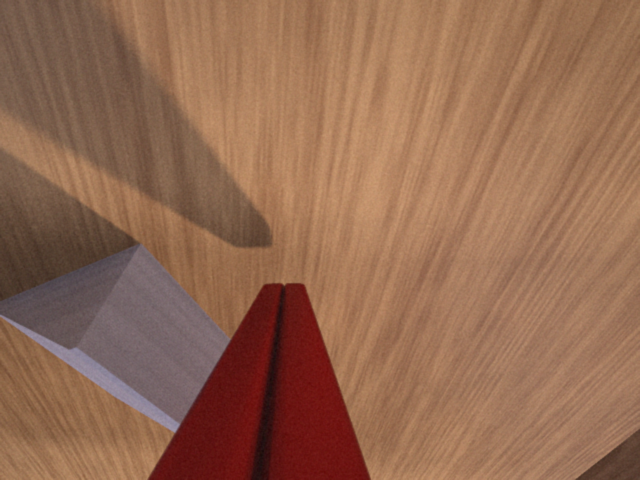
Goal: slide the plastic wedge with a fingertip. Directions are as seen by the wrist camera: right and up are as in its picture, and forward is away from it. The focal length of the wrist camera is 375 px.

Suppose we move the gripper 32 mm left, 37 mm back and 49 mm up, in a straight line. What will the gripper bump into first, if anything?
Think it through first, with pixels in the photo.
Path of the gripper's tip: (285, 289) to (72, 29)
Height above the table: 9 mm to 9 mm
Nothing is in the way.
Answer: Nothing
